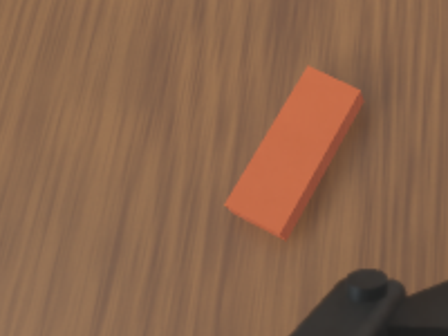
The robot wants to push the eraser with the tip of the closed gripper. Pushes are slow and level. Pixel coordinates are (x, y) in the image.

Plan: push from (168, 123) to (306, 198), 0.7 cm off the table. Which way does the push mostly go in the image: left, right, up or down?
right

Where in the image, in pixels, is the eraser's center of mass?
(297, 150)

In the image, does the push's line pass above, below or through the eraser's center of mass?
Below it

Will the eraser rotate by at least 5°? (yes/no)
yes
